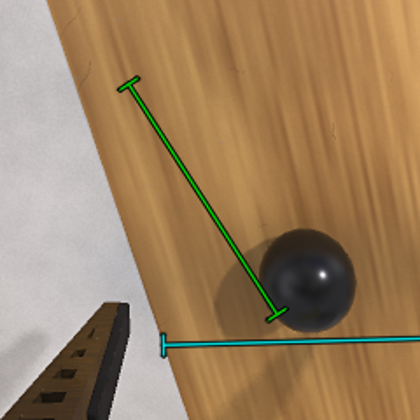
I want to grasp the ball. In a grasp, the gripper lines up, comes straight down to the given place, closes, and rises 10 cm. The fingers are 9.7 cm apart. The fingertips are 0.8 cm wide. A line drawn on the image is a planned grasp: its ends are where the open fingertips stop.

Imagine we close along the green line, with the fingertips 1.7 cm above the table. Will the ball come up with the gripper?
No.
